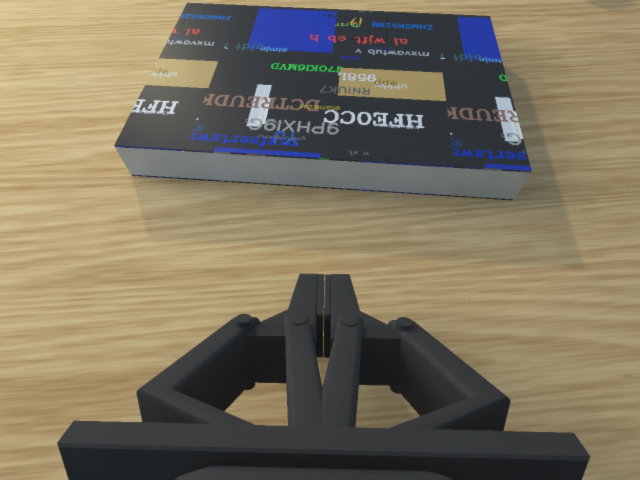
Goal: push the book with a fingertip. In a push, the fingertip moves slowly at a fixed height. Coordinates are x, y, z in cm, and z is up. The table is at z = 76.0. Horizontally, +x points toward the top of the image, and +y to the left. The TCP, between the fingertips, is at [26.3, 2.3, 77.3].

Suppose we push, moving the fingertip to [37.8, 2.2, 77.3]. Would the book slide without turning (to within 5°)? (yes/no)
yes
